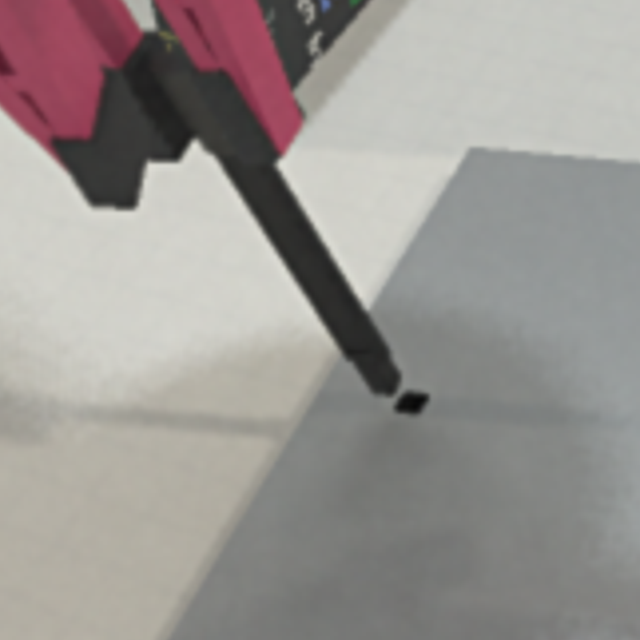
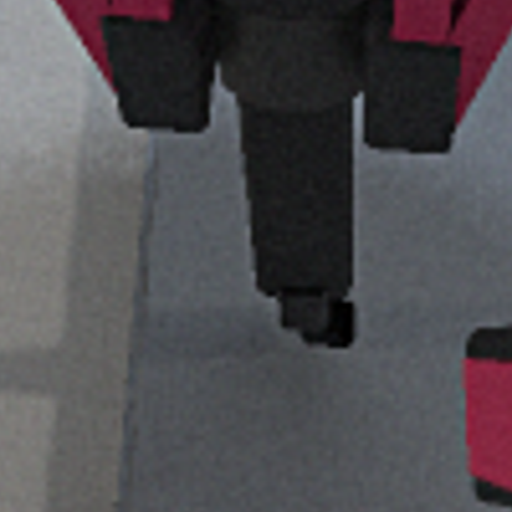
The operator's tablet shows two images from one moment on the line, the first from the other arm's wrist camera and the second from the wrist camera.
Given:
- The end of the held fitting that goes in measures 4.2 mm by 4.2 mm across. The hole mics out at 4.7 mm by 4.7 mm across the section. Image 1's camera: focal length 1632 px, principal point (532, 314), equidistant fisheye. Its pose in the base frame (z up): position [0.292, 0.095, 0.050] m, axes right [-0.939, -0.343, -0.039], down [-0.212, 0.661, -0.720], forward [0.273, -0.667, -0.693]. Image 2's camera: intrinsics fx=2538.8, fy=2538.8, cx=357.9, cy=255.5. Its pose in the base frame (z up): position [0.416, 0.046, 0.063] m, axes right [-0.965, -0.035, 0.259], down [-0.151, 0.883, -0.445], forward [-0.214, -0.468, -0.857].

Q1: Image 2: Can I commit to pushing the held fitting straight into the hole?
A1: Not yet. Tilt the held fitting's tail end 5° right and 11° to the far side, pivoting on its tip. Shift the held fitting 2 mm right and 1 mm to the far side. Then guide it straight in.
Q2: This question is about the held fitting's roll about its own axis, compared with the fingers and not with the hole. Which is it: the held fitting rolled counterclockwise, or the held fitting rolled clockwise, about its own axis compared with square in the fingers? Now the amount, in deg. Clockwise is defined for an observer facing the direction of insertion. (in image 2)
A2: Can't tell exactly from this view: somewhere between 22° clockwise and 6° counterclockwise. A closer look or another angle would help.
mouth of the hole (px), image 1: (411, 402)
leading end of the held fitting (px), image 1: (389, 387)
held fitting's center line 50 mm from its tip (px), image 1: (237, 148)
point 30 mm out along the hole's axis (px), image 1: (366, 246)
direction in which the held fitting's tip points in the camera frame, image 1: [0.32, 0.63, 0.70]
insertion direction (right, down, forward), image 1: [0.16, 0.74, 0.65]
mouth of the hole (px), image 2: (328, 321)
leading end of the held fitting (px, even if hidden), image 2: (305, 310)
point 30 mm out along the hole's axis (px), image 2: (378, 145)
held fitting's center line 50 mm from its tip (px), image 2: (294, 80)
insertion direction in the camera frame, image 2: [-0.14, 0.46, 0.88]
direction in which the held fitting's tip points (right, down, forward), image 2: [-0.01, 0.32, 0.95]
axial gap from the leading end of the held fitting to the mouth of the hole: 4 mm
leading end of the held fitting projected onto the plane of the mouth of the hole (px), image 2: (300, 330)
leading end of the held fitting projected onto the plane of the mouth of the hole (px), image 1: (394, 405)
